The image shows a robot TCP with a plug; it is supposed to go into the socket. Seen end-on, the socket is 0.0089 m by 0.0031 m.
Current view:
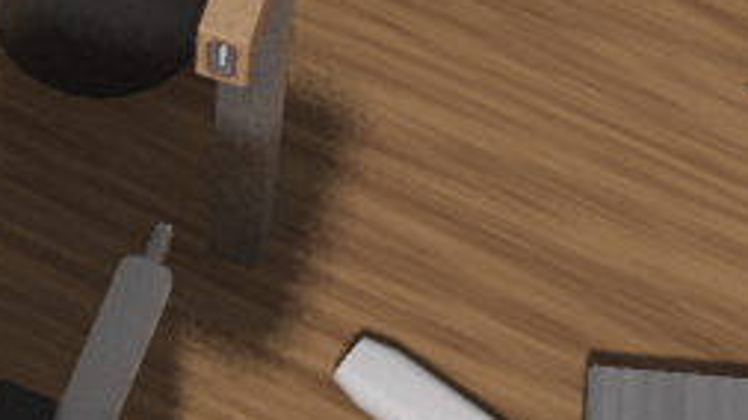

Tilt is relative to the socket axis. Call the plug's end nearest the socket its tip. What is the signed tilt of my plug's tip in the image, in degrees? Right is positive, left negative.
2.8°

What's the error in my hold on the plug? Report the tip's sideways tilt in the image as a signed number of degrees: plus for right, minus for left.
2.8°

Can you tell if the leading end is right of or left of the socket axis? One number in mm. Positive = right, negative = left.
0.7

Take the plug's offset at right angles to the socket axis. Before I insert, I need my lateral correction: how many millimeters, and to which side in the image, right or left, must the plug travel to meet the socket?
0.7 mm, left

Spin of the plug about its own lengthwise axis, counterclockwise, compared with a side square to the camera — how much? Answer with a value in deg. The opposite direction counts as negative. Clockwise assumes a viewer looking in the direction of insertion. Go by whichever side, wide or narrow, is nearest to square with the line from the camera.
3.7

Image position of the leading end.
(163, 235)

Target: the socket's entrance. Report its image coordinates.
(221, 59)

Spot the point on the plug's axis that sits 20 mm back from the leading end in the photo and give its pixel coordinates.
(113, 352)

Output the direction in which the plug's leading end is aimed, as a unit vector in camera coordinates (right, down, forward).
[0.34, -0.83, 0.44]

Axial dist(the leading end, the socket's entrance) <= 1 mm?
no

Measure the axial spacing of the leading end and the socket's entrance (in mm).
30.6

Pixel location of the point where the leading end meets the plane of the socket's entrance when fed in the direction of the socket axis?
(227, 57)
